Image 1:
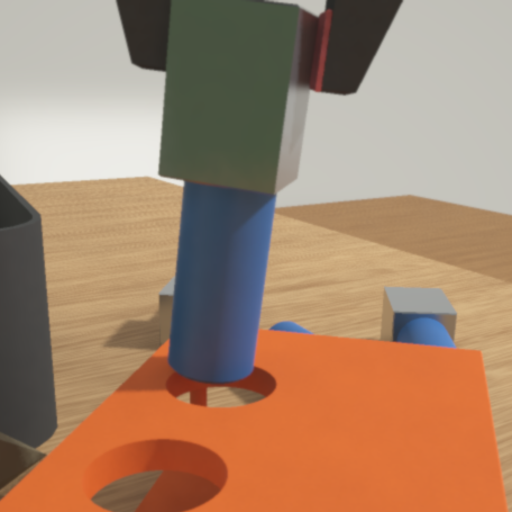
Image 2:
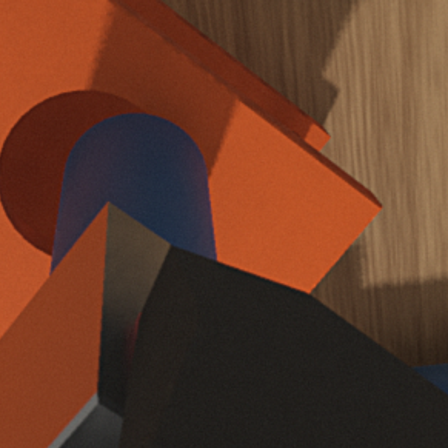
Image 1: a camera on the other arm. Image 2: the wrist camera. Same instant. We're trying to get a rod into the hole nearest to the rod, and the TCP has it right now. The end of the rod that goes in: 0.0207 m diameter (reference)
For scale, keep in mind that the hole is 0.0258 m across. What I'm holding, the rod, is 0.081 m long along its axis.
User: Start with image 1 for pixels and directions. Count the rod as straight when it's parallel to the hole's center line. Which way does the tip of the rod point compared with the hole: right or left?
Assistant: Left
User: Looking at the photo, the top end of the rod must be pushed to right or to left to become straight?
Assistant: left
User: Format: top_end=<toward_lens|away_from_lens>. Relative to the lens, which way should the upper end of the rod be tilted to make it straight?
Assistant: top_end=away_from_lens
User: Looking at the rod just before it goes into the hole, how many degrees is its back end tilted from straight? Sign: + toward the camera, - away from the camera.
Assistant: +2°
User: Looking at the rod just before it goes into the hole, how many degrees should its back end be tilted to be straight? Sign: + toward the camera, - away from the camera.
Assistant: -2°
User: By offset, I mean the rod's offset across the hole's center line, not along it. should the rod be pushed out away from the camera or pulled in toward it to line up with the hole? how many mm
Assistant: pulled in toward the camera, 6.6 mm
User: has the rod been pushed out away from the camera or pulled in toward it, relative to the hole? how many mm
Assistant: pushed out away from the camera, 6.6 mm
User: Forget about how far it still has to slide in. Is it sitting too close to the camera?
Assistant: No
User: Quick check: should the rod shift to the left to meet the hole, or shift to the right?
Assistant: It should shift to the right.
